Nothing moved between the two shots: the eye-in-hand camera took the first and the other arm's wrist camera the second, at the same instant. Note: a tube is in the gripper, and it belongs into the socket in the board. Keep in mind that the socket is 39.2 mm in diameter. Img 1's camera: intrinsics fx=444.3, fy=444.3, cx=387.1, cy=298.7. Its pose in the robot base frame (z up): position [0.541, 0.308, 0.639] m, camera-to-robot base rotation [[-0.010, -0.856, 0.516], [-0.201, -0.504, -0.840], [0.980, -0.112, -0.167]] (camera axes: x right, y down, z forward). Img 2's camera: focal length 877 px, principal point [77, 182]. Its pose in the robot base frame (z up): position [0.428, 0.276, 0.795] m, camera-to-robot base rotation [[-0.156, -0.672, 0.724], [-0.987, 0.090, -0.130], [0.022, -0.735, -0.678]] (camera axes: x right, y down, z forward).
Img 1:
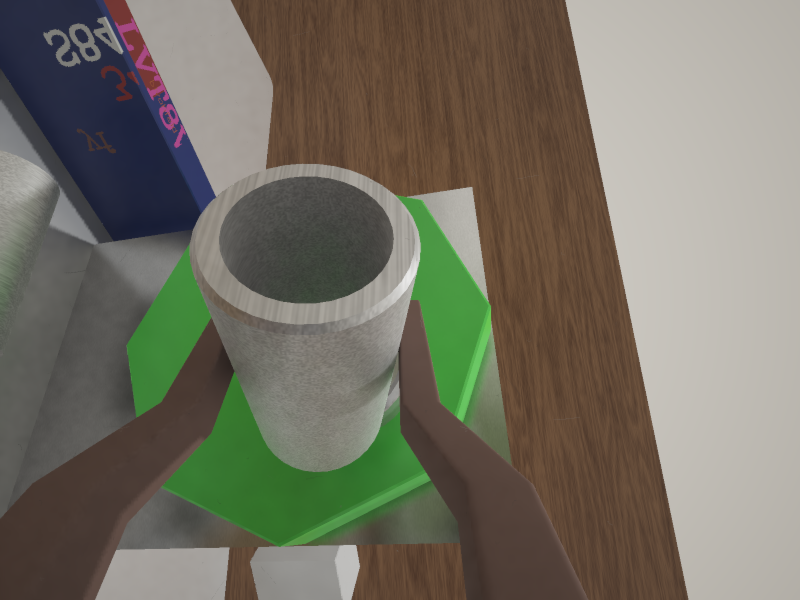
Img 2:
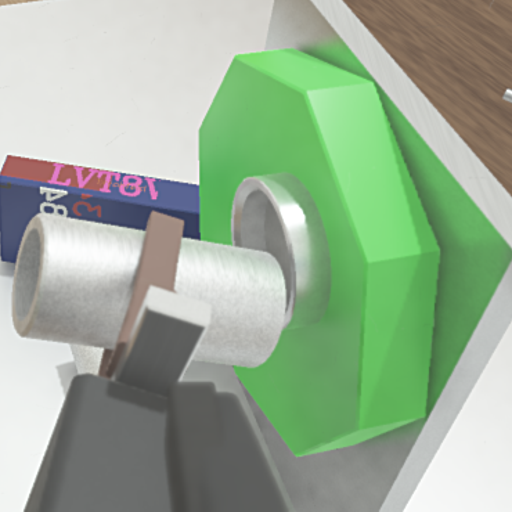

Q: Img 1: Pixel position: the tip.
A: [321, 408]
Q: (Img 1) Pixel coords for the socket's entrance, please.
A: [337, 353]
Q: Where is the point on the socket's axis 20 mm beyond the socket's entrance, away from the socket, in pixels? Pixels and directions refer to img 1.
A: [315, 328]
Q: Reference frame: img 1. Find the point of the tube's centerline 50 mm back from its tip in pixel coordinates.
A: [313, 304]
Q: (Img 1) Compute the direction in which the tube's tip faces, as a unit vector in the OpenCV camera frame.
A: [-0.09, 0.57, 0.81]
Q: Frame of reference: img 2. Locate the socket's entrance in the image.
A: [260, 254]
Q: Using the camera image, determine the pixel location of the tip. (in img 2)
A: [255, 308]
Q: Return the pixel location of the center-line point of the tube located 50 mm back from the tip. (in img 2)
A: [92, 284]
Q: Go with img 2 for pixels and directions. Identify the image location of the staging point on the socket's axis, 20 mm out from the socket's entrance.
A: [198, 264]
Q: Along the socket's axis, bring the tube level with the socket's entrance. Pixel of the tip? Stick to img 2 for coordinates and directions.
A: [283, 303]
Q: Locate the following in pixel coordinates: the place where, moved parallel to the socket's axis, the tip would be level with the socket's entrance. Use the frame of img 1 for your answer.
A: [331, 414]
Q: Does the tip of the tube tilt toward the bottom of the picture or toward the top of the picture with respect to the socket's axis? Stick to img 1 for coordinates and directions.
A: down
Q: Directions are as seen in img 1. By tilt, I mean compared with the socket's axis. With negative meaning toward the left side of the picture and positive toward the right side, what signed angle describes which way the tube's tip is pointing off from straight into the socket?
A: -17°
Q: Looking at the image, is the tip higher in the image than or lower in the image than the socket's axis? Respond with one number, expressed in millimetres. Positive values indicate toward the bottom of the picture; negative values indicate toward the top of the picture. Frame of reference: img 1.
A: 18.8
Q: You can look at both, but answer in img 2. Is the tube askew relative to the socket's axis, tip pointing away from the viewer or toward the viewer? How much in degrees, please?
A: away, 9°
